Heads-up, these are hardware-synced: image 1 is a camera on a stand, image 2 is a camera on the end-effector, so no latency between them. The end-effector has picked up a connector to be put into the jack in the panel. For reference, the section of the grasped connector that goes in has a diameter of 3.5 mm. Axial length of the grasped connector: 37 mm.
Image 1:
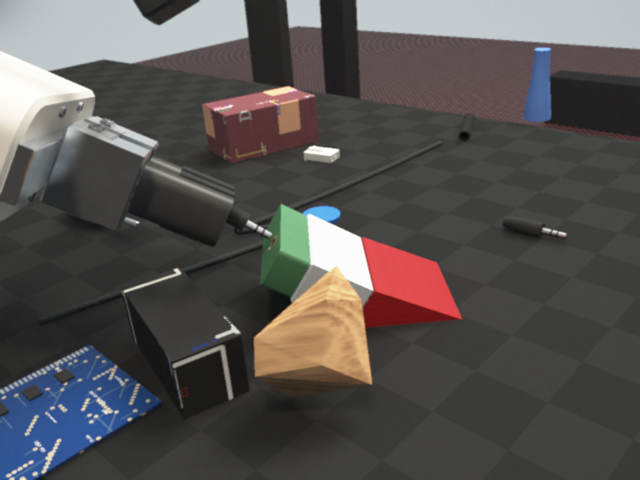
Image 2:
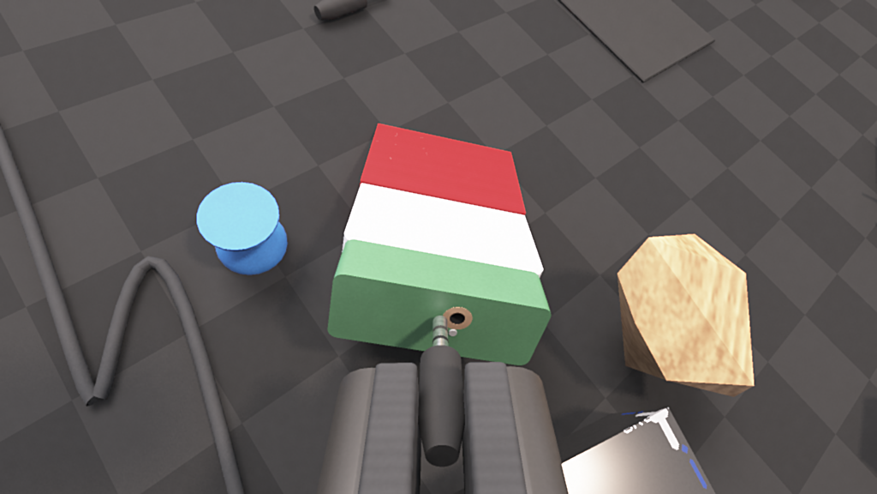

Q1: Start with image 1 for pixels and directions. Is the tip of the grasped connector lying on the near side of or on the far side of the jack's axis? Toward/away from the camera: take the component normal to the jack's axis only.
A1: far side
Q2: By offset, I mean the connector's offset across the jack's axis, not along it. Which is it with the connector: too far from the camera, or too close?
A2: Too far from the camera, 4.0 mm.
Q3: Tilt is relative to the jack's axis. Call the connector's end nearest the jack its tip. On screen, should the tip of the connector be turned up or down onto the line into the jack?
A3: up
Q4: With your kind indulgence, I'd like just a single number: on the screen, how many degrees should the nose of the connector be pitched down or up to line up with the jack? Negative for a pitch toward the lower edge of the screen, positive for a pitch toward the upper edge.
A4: +5°
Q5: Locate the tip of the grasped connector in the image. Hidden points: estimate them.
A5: [270, 236]
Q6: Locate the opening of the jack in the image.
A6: [273, 241]
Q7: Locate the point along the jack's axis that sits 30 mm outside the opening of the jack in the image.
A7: [214, 215]
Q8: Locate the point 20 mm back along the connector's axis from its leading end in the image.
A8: [234, 216]
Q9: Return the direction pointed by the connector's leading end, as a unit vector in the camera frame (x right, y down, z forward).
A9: [0.84, 0.48, 0.26]
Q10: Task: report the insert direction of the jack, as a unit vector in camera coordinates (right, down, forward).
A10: [0.88, 0.40, 0.25]
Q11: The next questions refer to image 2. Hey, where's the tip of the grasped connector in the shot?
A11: [440, 320]
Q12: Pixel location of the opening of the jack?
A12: [457, 318]
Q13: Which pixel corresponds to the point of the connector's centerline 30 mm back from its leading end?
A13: [441, 423]
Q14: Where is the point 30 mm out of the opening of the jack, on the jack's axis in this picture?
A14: [463, 428]
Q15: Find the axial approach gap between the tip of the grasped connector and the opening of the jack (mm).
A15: 1.3 mm
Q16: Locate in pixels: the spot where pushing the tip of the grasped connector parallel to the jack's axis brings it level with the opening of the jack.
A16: [440, 316]
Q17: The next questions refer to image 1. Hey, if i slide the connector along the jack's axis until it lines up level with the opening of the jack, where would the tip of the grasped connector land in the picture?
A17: [273, 238]
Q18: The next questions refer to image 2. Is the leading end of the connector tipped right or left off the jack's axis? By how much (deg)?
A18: 0°
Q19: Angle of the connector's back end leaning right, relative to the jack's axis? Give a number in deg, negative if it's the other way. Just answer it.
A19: 0
